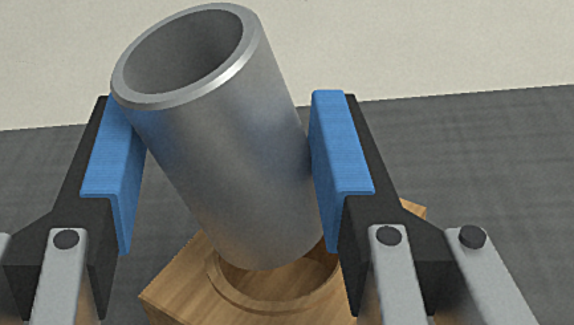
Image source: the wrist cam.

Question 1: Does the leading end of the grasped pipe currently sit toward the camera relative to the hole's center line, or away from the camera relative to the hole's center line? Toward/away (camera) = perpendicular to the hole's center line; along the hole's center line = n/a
Away

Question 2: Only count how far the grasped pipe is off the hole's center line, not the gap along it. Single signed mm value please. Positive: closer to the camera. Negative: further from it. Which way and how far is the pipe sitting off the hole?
-1

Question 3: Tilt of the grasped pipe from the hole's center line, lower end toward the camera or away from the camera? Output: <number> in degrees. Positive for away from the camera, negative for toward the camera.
2

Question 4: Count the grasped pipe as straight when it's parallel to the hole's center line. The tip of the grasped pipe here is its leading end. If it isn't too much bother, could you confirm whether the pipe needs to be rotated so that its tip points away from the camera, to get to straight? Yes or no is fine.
No

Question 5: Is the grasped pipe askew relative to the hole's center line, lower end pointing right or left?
Right

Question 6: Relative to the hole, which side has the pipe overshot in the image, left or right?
Left

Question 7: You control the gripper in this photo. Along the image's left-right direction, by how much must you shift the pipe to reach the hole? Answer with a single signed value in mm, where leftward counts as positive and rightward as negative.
-1 mm
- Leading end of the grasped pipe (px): [269, 215]
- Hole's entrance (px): [277, 246]
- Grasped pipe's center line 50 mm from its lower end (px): [202, 88]
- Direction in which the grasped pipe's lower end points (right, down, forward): [0.36, 0.68, 0.64]
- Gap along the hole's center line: 12 mm
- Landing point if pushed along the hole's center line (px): [274, 243]
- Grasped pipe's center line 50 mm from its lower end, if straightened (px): [243, 72]
